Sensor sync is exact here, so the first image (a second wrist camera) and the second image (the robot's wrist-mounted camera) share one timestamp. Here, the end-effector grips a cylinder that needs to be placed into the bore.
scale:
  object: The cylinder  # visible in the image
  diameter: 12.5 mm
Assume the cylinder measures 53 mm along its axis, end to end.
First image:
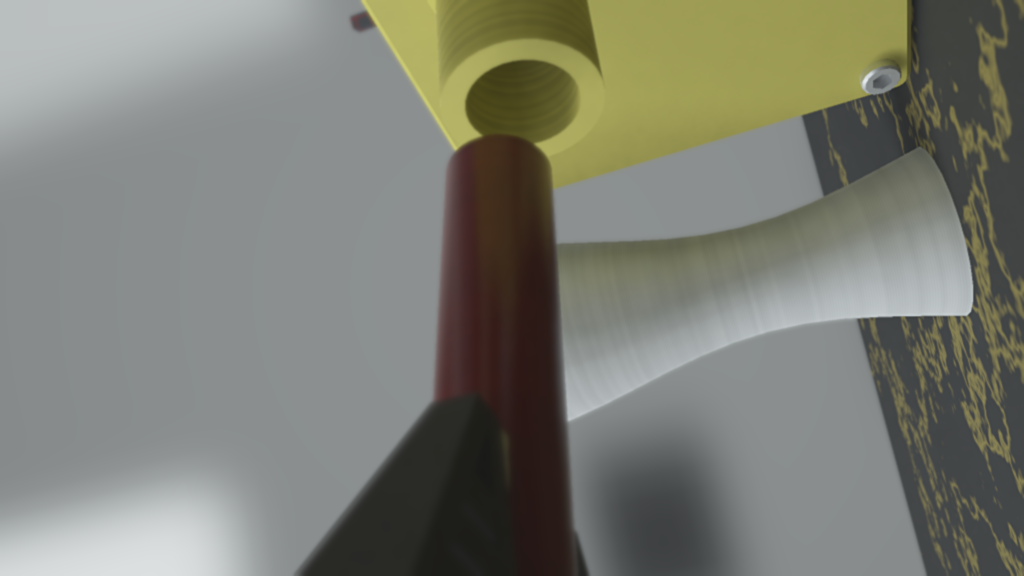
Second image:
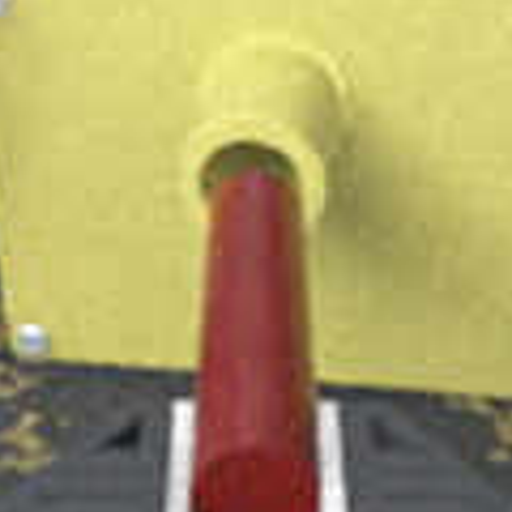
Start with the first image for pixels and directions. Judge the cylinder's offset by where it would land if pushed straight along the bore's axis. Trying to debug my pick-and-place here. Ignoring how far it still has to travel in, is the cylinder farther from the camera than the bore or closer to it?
Closer
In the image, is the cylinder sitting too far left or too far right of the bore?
Left
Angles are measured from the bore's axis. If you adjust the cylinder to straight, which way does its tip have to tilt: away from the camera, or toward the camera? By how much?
Toward the camera, 7 degrees
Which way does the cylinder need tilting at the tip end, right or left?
Left
